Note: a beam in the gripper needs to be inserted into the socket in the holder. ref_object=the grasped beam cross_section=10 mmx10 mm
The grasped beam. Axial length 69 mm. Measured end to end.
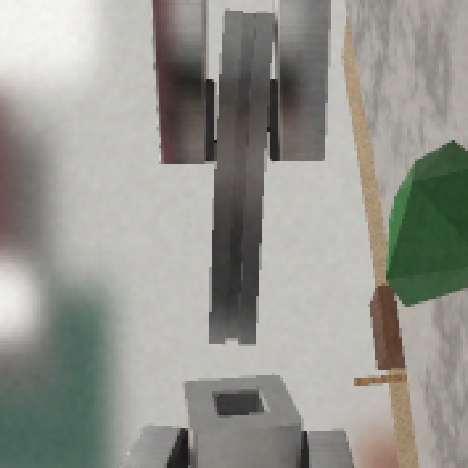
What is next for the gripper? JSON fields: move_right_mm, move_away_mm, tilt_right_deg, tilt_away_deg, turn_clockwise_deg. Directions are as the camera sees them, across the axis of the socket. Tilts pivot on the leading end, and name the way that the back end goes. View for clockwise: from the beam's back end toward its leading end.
{"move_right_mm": 1.5, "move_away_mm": -0.4, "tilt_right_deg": -3, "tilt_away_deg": 0, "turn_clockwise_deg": -7}

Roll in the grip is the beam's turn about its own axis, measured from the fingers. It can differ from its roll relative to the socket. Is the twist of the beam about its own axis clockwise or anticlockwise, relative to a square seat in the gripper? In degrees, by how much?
1.6° anticlockwise
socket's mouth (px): (239, 401)
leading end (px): (231, 335)
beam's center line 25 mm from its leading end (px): (236, 225)
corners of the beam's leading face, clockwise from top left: (209, 325), (253, 327), (256, 345), (208, 343)
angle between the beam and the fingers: 4.3°
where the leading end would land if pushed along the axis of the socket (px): (233, 400)
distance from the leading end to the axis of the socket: 1.5 mm
